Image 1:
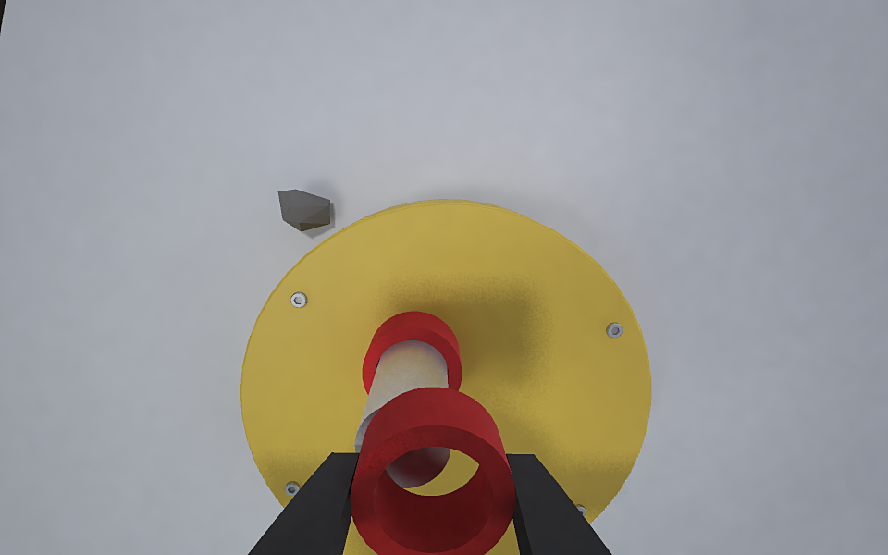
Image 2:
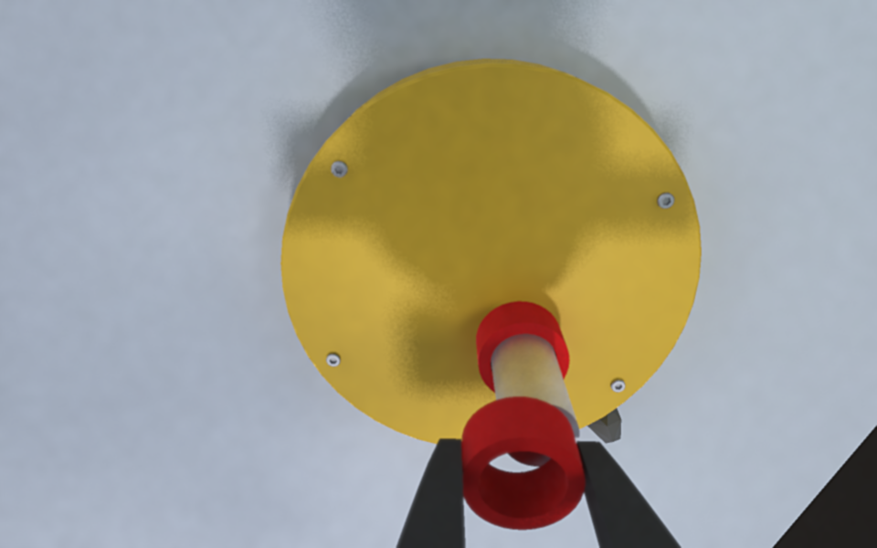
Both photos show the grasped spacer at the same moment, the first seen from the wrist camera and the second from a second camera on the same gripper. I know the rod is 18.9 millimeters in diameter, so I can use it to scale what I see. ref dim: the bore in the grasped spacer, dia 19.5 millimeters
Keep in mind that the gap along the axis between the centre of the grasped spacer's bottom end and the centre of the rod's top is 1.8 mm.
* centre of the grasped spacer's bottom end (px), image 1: (432, 451)
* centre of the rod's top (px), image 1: (402, 446)
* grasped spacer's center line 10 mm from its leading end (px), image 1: (433, 484)
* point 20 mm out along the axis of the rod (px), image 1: (393, 523)
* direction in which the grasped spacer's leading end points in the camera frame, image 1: [-0.04, -0.19, 0.98]
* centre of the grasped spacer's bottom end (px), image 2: (517, 441)
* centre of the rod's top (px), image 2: (540, 435)
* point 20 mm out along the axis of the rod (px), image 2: (554, 497)
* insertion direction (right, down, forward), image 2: [0.02, -0.39, 0.92]
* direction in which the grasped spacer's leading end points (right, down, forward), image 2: [0.05, -0.42, 0.91]
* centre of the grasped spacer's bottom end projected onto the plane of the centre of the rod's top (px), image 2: (516, 436)
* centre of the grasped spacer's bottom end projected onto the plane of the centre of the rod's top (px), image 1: (432, 445)
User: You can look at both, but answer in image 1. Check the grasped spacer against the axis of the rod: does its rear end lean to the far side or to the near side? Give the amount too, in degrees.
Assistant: near side, 2 degrees
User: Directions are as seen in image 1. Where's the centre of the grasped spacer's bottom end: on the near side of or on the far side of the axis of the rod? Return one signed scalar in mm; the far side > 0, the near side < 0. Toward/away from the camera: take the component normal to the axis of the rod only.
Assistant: -0.6
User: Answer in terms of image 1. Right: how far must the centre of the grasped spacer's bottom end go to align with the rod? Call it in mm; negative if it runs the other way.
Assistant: -5.7
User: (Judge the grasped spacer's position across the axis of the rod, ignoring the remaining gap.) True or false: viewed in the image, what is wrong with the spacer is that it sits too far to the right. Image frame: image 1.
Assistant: True
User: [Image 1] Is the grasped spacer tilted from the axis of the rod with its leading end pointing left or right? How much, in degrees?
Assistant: left, 1 degree
